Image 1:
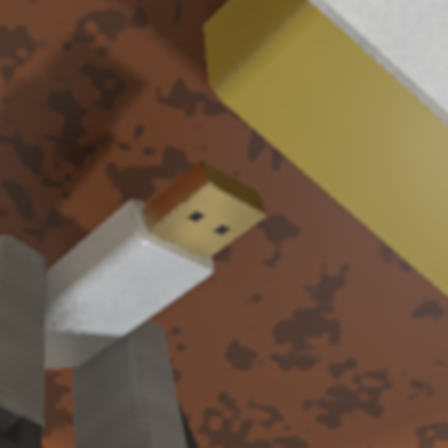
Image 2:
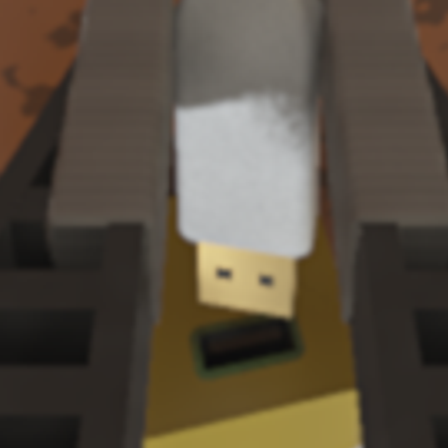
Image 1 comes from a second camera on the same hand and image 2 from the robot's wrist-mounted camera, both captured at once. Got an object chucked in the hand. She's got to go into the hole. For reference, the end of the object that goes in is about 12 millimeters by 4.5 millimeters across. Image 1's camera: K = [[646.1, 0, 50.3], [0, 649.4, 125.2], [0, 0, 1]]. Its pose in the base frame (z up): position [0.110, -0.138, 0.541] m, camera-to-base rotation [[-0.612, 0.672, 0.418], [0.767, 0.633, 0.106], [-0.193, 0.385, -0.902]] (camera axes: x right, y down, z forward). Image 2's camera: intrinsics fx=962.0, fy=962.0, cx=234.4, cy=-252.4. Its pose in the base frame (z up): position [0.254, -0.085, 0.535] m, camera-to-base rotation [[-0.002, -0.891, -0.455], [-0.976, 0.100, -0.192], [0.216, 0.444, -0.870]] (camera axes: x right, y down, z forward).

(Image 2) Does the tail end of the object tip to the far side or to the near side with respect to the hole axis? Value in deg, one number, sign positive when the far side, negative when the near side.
6
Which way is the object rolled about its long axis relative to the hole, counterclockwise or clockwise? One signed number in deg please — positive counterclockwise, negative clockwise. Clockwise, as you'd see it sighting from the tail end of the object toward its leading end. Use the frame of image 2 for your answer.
-24
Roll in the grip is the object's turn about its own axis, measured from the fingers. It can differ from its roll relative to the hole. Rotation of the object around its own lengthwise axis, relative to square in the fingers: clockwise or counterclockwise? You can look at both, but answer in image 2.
Clockwise
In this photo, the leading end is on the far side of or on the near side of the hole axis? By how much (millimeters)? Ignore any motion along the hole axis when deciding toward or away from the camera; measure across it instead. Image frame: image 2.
Far side, 0.1 mm
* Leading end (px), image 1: [235, 187]
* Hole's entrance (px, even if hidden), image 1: [292, 140]
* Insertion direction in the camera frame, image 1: [0.61, -0.67, -0.42]
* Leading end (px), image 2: [248, 294]
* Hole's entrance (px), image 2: [246, 343]
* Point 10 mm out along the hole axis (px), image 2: [247, 294]
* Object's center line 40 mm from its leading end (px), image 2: [248, 36]
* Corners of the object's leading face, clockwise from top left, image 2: [206, 271], [297, 287], [292, 318], [198, 302]
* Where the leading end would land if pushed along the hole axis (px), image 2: [248, 342]
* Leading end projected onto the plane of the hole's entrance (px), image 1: [290, 139]
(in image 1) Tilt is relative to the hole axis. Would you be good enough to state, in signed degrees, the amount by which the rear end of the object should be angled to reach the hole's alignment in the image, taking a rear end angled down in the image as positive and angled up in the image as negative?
+3°
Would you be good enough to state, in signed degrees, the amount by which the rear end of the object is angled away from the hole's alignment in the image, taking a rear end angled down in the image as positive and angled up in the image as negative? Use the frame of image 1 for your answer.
-3°
